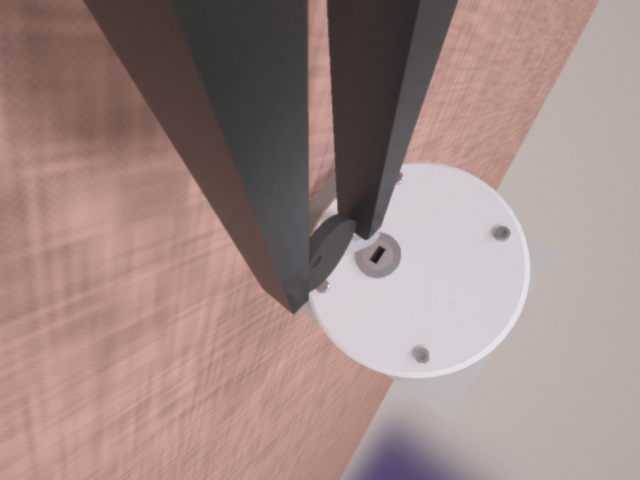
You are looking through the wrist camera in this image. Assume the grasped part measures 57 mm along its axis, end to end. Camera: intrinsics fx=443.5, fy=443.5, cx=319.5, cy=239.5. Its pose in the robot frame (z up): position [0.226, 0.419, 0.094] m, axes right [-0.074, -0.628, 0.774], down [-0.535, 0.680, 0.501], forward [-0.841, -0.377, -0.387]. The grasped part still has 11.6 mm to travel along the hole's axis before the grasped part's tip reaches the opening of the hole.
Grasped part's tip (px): (375, 234)
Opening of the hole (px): (377, 254)
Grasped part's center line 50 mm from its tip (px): (315, 256)
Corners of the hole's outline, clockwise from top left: (379, 245), (386, 249), (376, 264), (369, 259)
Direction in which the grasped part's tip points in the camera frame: [0.45, -0.14, 0.88]
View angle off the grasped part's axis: 21°
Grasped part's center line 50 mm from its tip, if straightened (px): (345, 183)
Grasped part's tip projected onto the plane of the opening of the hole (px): (380, 242)
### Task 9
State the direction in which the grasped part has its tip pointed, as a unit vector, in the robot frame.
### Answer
[-0.71, -0.71, -0.06]
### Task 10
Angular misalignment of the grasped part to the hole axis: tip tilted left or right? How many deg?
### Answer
Right, 11°
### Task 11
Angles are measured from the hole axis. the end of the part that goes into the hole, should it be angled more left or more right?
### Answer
left
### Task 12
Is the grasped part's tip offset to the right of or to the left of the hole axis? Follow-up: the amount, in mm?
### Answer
Right, 1.4 mm
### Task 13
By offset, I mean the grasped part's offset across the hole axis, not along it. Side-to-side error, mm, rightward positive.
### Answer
1.4 mm
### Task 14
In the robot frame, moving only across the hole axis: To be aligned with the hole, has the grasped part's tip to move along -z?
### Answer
No
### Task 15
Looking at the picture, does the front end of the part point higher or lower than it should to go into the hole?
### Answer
higher
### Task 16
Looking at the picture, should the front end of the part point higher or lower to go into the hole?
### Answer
lower
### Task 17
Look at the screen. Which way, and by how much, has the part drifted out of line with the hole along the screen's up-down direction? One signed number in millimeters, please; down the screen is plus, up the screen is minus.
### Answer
-4.9 mm
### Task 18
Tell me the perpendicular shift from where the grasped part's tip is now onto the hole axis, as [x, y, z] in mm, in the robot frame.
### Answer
[-1.6, 4.5, 1.7]
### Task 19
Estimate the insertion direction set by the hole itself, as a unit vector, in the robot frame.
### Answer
[-0.94, -0.34, 0.00]
